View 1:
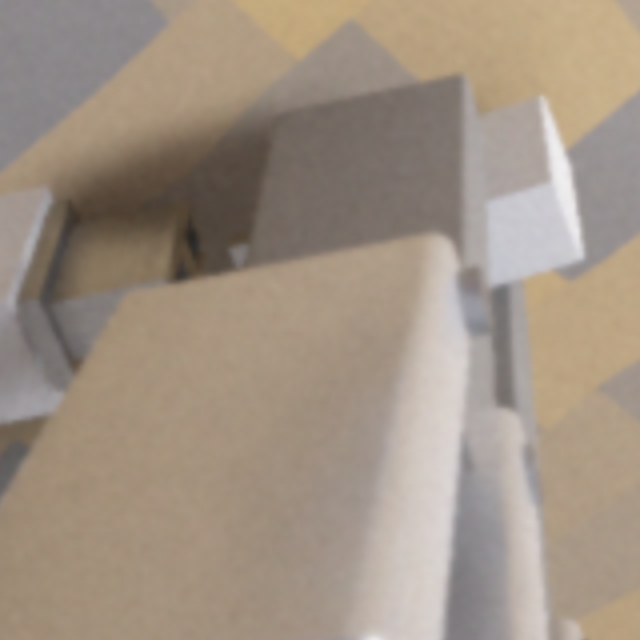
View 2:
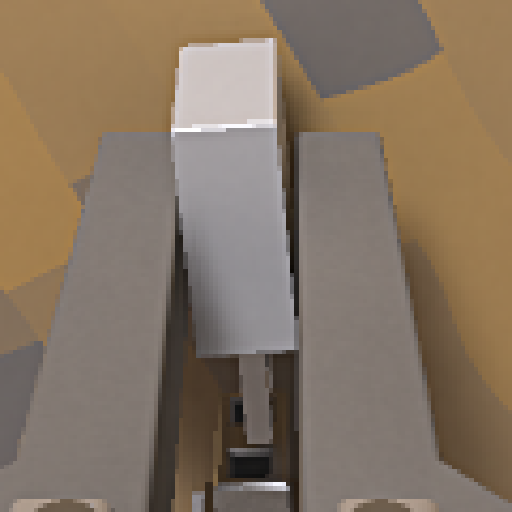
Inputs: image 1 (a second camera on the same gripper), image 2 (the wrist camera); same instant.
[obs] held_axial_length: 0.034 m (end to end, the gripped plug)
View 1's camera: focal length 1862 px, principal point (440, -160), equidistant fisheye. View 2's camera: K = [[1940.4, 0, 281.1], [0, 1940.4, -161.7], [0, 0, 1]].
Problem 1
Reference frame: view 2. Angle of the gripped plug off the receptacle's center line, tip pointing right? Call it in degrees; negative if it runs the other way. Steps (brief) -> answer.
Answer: Tip at (261, 409)
30 mm back along its center line: (230, 125)
If it were straight, that would be at (249, 125)
The difference has a component of 18.6 px left
At about 11.18 px/mm, that's 18.6 / 11.18 = 1.7 mm
Its back end leans asin(1.7 / 30) = 3° that way, so its tip points right
Final answer: 3
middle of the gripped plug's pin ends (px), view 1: (230, 273)
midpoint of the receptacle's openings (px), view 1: (190, 265)
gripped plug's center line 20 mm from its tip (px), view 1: (422, 217)
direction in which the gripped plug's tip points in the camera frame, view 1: [-0.95, 0.31, 0.09]
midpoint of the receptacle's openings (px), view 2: (251, 435)
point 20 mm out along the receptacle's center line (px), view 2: (243, 253)
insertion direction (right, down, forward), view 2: [0.03, 0.94, 0.33]
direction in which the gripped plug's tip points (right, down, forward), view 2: [0.09, 0.94, 0.32]
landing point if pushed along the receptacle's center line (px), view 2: (262, 445)
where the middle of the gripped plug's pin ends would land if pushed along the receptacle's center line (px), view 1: (191, 282)
